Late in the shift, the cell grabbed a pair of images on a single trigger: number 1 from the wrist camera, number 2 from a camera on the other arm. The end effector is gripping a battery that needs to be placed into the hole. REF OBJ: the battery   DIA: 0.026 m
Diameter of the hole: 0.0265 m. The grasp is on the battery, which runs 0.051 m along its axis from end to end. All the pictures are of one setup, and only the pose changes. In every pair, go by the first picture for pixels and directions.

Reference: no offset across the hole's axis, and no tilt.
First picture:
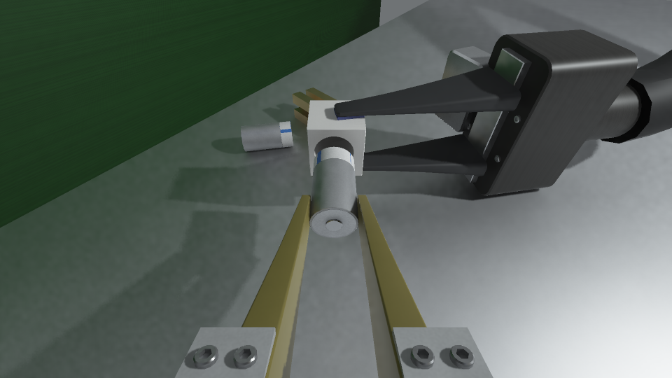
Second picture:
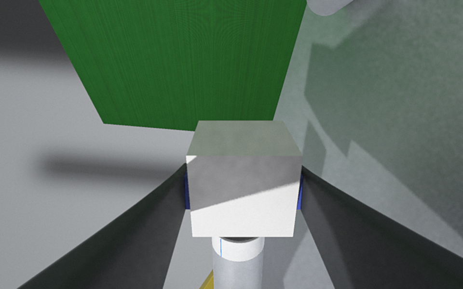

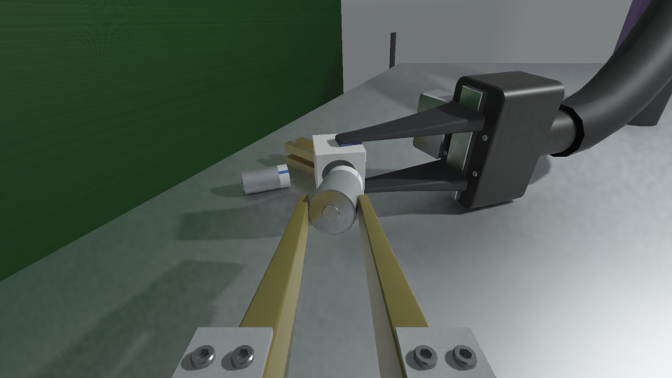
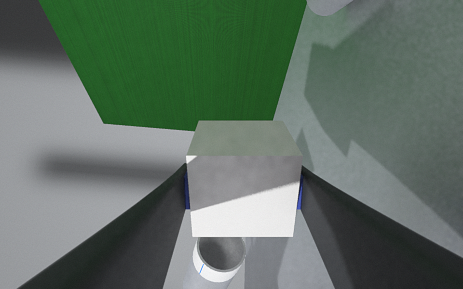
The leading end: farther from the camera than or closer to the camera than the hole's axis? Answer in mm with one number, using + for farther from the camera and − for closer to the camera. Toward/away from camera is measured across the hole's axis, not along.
-8.2

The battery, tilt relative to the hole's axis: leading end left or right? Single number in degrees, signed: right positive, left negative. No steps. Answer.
11.8

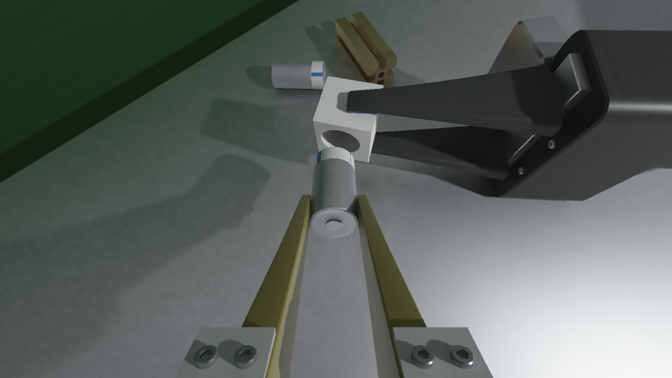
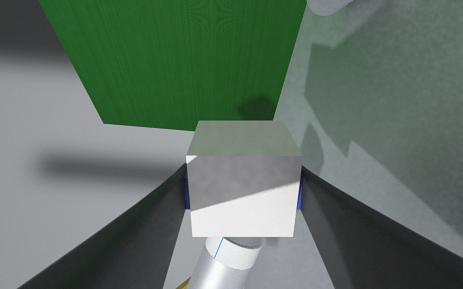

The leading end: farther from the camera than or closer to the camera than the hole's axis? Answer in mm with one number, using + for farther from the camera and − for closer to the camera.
0.1

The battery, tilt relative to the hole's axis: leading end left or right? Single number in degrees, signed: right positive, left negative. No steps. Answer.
-10.4
